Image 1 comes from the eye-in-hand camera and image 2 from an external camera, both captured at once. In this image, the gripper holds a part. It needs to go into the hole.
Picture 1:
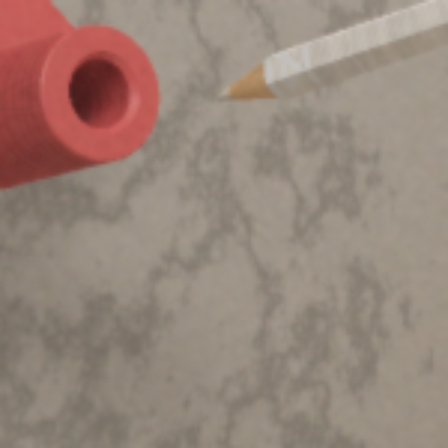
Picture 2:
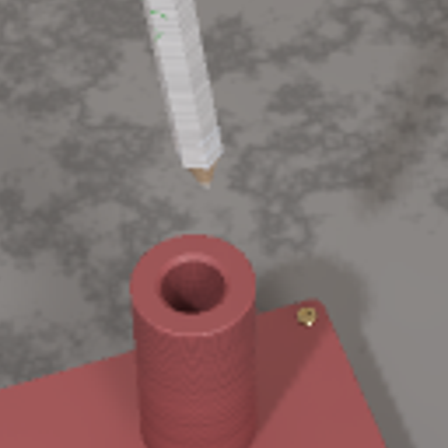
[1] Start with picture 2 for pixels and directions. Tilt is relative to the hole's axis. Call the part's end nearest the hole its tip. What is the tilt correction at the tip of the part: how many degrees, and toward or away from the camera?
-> 2° toward the camera
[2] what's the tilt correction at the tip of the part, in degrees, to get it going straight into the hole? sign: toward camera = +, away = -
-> +2°
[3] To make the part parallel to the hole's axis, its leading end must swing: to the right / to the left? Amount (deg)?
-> Left, 6 degrees
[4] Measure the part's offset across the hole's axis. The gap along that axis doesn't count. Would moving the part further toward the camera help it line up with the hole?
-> Yes
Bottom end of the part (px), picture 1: [219, 97]
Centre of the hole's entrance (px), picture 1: [105, 91]
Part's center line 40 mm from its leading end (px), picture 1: [402, 35]
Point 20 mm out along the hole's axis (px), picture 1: [188, 69]
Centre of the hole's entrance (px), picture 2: [192, 283]
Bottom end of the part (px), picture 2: [206, 187]
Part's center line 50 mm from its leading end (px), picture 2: [176, 43]
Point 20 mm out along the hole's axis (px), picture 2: [190, 230]
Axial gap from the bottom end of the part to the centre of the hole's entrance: 27 mm
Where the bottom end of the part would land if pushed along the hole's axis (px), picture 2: [209, 261]
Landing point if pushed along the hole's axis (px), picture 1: [105, 126]
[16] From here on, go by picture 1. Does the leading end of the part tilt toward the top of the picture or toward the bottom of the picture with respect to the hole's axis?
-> Down
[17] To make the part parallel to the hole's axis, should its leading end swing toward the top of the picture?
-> Yes
